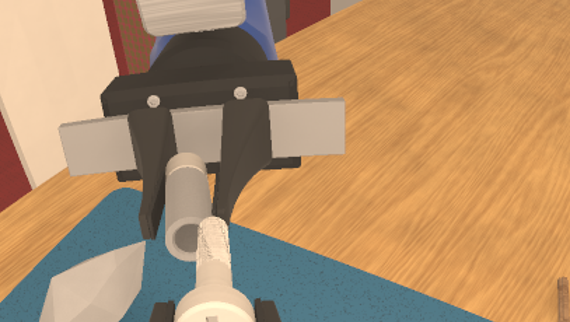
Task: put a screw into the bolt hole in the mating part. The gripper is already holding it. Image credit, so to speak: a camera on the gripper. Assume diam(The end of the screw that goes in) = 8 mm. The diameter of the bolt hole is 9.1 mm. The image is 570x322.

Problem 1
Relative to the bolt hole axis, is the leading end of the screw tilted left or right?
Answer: Right

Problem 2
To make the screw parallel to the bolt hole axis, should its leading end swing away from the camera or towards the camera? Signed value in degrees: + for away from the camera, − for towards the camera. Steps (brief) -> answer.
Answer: If it were straight, the screw would be seen about 30° from end-on
It's seen about 21° from end-on
Its back end leans 30 - 21 = 9° towards the camera, so its leading end points away from the camera
So: -9

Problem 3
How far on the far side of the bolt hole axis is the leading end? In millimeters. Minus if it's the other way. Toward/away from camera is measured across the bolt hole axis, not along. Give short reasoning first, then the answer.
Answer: Leading end at [212, 229], bolt hole at [191, 239]
Gap along the axis ≈ 1.6 mm
Pushed straight in, it lands at [212, 226]
Its miss has a component of 10.6 px towards the camera
Scale that way ≈ 3.18 px/mm
Offset = 10.6 / 3.18 = 3.3 mm
So: -3.3

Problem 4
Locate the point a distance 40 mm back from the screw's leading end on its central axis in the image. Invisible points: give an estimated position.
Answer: [214, 303]

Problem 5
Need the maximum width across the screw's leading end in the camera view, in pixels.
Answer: 29 px

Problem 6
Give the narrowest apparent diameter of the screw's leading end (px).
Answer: 27 px

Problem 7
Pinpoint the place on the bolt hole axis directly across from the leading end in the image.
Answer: [191, 242]
